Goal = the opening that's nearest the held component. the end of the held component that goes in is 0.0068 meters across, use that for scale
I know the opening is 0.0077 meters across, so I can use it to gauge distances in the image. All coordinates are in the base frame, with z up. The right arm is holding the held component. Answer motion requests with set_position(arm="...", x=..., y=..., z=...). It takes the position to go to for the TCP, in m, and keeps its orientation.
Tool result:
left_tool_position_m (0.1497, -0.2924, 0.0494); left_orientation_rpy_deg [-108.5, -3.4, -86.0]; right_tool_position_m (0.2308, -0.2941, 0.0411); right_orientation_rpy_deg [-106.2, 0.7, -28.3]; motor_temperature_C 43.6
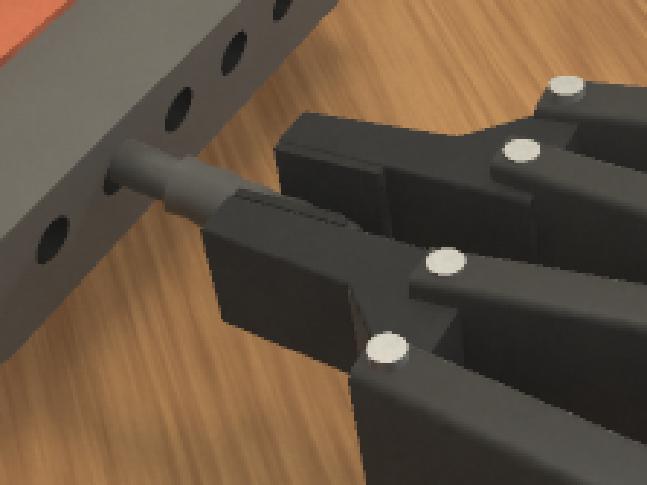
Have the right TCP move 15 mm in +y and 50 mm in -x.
set_position(arm="right", x=0.1808, y=-0.2791, z=0.0411)
